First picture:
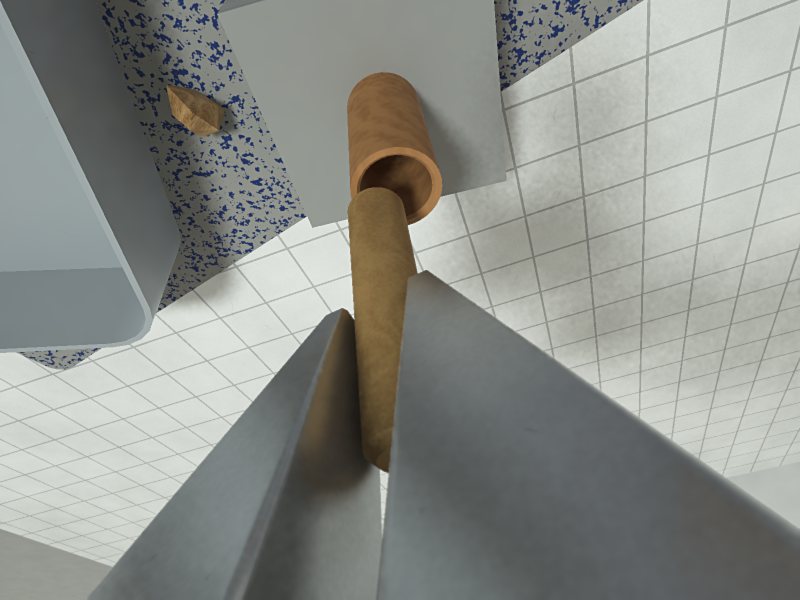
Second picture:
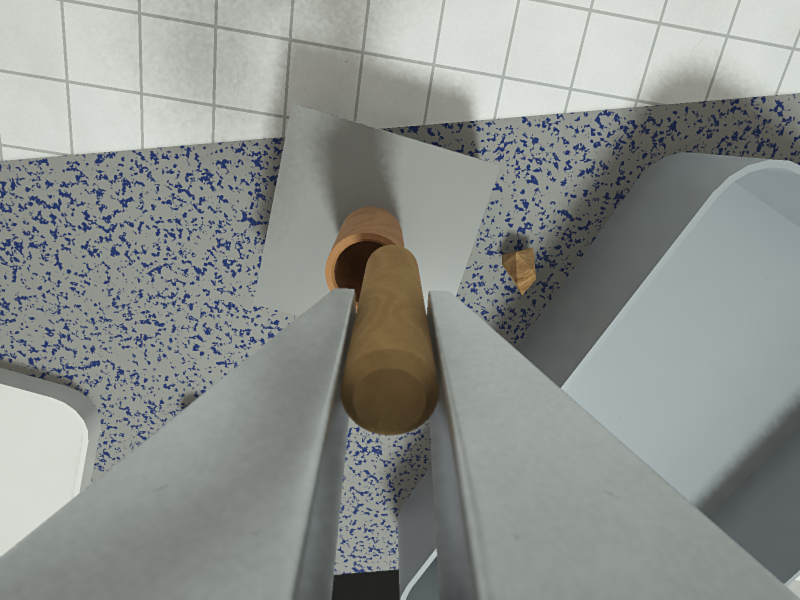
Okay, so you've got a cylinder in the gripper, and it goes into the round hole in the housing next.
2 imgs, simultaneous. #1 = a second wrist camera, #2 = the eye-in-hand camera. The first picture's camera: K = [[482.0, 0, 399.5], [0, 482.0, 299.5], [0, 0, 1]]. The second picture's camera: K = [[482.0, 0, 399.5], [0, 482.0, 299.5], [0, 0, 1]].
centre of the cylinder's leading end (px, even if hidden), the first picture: [375, 207]
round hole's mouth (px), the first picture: [396, 189]
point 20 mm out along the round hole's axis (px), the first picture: [404, 239]
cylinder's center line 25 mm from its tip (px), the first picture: [384, 272]
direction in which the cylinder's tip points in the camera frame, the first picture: [-0.11, -0.70, 0.70]
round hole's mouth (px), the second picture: [366, 273]
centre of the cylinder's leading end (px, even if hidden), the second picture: [392, 268]
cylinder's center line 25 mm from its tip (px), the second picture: [391, 298]
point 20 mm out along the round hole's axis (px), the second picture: [363, 297]
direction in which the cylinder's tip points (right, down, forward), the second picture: [-0.01, -0.33, 0.94]
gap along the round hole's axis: 0.3 mm
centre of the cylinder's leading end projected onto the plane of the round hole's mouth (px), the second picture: [392, 268]
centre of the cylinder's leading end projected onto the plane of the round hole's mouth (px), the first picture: [375, 206]

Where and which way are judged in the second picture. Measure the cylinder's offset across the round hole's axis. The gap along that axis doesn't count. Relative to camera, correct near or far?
Far

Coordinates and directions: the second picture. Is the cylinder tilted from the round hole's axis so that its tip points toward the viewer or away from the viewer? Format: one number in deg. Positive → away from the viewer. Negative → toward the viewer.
0

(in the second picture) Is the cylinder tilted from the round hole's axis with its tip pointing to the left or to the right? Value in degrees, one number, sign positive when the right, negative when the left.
1

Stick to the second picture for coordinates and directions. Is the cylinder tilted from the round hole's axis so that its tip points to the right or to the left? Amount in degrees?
1° right

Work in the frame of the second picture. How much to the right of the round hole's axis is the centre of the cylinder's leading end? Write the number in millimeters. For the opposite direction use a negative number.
7.0

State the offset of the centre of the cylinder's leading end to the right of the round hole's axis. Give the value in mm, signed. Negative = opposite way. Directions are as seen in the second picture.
7.0

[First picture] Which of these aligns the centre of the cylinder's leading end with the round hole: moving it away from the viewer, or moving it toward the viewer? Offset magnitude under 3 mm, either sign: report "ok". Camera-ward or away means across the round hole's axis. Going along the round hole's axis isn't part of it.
toward

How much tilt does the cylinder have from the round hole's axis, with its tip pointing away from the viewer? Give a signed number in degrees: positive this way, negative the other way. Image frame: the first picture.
0

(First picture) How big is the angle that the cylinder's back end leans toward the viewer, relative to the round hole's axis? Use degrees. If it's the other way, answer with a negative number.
0
